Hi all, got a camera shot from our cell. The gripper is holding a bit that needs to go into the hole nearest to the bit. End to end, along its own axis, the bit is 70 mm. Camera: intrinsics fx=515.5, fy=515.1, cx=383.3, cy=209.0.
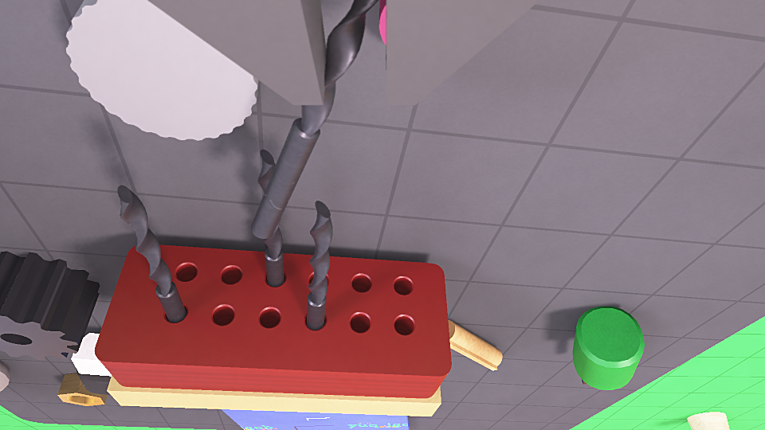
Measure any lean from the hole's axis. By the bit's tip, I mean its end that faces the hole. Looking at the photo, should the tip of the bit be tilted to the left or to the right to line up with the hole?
To the right.
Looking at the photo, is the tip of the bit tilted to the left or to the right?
To the left.
